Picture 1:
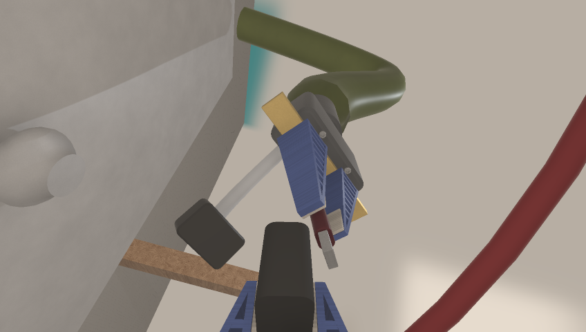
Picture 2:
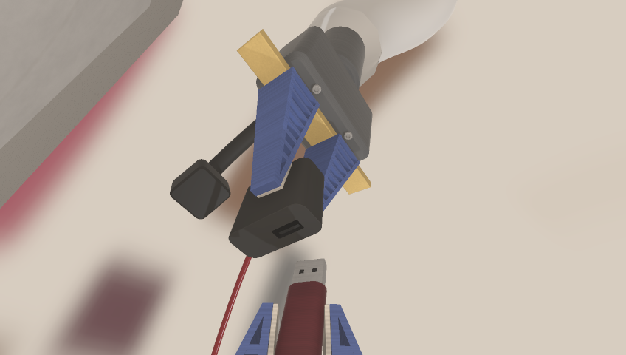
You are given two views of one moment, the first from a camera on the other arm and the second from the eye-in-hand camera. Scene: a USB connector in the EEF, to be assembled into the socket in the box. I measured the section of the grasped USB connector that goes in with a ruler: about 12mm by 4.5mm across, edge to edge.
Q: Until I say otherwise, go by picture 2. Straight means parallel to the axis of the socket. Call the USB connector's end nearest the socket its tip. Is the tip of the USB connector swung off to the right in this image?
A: Yes.

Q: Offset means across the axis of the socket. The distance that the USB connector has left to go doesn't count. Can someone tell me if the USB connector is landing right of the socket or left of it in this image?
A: It's landing right of it.

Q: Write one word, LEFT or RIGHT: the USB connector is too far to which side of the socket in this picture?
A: RIGHT

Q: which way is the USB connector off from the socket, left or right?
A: right

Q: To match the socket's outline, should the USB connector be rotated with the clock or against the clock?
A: against

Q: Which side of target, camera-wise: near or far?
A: Far.

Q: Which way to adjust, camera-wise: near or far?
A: Near.

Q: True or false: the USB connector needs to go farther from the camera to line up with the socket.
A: False

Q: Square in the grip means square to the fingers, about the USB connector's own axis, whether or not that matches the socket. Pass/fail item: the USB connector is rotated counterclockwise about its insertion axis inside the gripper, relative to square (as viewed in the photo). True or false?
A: True

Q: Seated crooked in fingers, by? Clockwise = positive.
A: -17.9°

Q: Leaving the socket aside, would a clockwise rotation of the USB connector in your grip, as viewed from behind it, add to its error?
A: No

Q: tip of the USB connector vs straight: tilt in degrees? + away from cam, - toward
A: +4.6°
